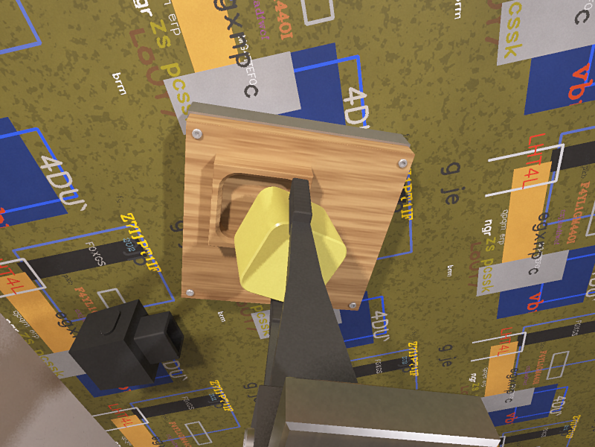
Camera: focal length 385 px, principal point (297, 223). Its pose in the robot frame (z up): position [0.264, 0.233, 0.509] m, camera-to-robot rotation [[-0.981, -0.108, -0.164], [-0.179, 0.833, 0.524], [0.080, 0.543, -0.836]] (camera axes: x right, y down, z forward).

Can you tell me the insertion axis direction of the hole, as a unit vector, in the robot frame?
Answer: [0.00, 0.00, -1.00]

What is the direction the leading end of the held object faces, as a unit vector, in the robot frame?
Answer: [0.13, 0.04, -0.99]

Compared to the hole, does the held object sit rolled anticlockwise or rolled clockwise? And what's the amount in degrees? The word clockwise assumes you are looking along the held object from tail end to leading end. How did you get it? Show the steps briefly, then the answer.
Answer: Across its leading end, its midline runs from (263, 255) to (299, 197)
Matched to the hole, that would run from (275, 257) to (286, 194)
So it's rolled about 21° clockwise
=> Clockwise, 21°

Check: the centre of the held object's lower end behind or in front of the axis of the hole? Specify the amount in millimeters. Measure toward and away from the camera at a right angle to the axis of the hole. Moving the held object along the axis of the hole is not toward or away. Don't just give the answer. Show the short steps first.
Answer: Leading end at (280, 227), hole at (258, 212)
Gap along the axis ≈ 14.3 mm
Pushed straight in, it lands at (279, 212)
Its miss has a component of 0.5 px away from the viewer
Scale that way ≈ 1.62 px/mm
Offset = 0.5 / 1.62 = 0.3 mm
=> Behind, 0.3 mm

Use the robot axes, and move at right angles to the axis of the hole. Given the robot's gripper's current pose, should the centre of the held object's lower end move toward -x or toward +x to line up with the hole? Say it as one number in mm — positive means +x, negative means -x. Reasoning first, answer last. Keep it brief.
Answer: Move to the right ≈ -11.0 mm, along [-0.99, -0.17, 0.00]
Move away from the viewer ≈ -0.3 mm, along [-0.17, 0.99, 0.00]
x: -11.0 × -0.99 + -0.3 × -0.17 = 10.9 mm
=> 10.9

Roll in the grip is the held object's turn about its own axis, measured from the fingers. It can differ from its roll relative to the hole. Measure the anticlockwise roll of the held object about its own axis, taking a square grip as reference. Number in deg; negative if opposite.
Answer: -21

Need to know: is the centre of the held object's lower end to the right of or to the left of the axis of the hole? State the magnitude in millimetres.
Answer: Right, 11.0 mm

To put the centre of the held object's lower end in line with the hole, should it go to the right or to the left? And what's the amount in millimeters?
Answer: Left, 11.0 mm

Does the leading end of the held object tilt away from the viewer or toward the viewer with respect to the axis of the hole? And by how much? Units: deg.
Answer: Away, 1°

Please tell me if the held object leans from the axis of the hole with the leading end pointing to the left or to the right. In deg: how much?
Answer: Left, 8°

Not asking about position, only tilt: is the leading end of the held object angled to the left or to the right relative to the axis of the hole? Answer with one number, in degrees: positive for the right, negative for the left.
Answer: -8

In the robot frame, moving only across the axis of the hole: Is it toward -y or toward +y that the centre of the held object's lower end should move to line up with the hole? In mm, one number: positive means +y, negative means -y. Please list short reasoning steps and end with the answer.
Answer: Move to the right ≈ -11.0 mm, along [-0.99, -0.17, 0.00]
Move away from the viewer ≈ -0.3 mm, along [-0.17, 0.99, 0.00]
y: -11.0 × -0.17 + -0.3 × 0.99 = 1.6 mm
=> 1.6

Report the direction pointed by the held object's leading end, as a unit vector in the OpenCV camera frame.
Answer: [-0.22, -0.52, 0.83]

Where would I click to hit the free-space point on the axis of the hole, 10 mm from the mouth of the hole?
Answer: (258, 223)
